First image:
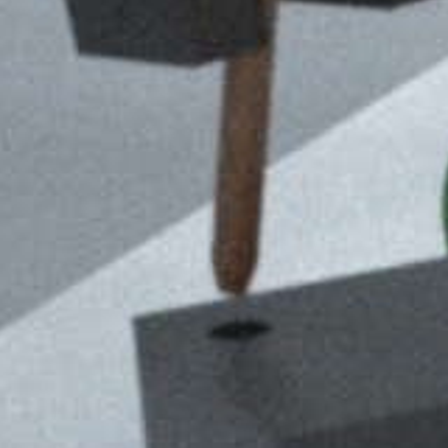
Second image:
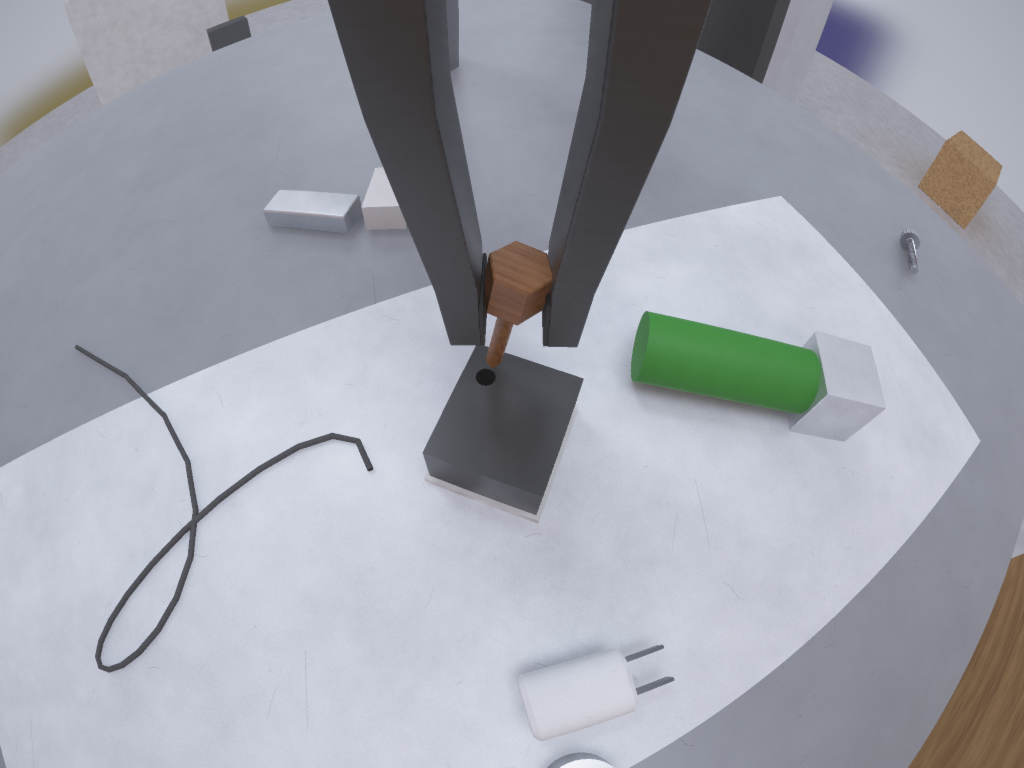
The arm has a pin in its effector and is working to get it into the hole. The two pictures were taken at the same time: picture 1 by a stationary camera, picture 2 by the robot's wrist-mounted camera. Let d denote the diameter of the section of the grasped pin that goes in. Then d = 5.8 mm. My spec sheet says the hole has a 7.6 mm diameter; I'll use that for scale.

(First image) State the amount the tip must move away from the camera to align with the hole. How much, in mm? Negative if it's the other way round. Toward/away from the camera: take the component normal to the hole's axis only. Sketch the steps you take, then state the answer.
The first image: tip at (232, 291), hole at (239, 330)
The second image: tip at (492, 363), hole at (485, 377)
Let g be the gap along the axis, d the offset away from the first image's camera, and s the offset to the right in the first image
s ≈ -0.5 mm
In the first image it looks 4.6 mm out along the axis: 0.95 g + 0.3 d = 4.6
In the second image it looks 2.6 mm across the axis (right is positive): 0.64 d + 0.77 s = 2.6
Solving: g = 3.4 mm, d = 4.7 mm
Answer: -4.7

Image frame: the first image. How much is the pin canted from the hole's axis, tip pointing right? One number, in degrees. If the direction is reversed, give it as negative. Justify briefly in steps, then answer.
Tip at (232, 291)
20 mm back along its center line: (244, 125)
If it were straight, that would be at (216, 125)
The difference has a component of 27.9 px right
At about 8.67 px/mm, that's 27.9 / 8.67 = 3.2 mm
Its top leans asin(3.2 / 20) = 9° that way, so its tip points left
Answer: -9
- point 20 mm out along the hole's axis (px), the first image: (224, 162)
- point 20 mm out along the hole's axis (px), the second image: (485, 346)
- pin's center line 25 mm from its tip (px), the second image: (502, 328)
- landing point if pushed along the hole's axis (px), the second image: (492, 368)
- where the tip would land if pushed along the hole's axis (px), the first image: (234, 318)

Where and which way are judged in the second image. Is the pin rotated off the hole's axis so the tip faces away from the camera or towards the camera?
away

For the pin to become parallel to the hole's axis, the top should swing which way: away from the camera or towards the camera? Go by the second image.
away
